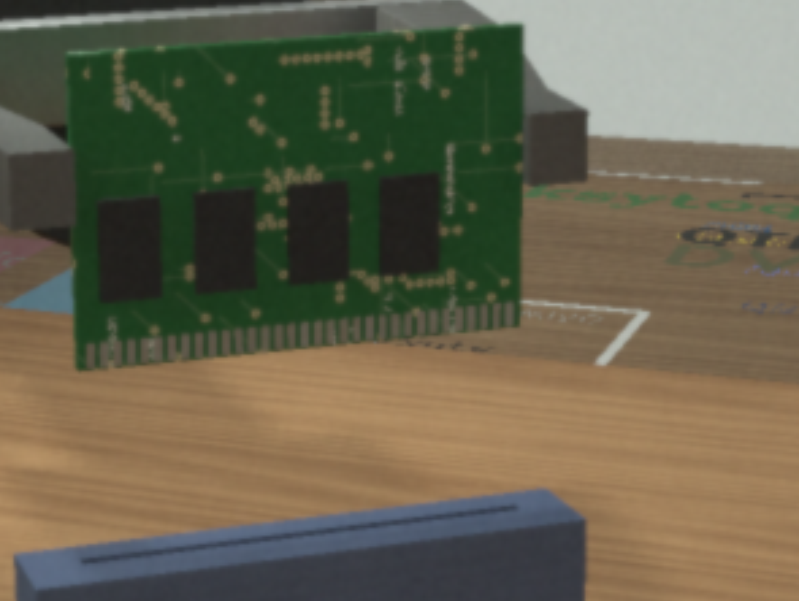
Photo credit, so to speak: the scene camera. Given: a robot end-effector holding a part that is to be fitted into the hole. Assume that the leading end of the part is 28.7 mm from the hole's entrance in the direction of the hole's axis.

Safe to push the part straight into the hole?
Yes. It's lined up and straight, so push it straight in.
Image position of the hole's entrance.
(305, 533)
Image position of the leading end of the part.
(302, 347)
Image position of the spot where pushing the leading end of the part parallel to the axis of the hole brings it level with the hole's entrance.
(304, 533)
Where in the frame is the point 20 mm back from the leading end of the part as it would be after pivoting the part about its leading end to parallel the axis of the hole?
(301, 214)
